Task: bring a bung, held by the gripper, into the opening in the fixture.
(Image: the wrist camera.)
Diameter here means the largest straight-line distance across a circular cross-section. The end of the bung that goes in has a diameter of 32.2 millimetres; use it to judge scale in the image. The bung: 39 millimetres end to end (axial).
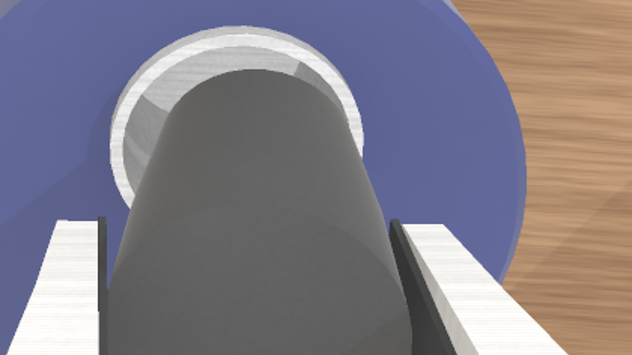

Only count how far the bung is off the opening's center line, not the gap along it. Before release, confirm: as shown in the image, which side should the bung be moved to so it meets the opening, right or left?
Left
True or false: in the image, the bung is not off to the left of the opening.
True
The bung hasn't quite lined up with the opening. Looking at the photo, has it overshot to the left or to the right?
It has overshot to the right.
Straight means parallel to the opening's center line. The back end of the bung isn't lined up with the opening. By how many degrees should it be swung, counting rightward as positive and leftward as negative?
+7°
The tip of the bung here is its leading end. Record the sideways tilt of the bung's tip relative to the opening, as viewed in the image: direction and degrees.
Right, 7°
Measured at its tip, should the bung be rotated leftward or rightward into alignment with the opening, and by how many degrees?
Leftward, 7°
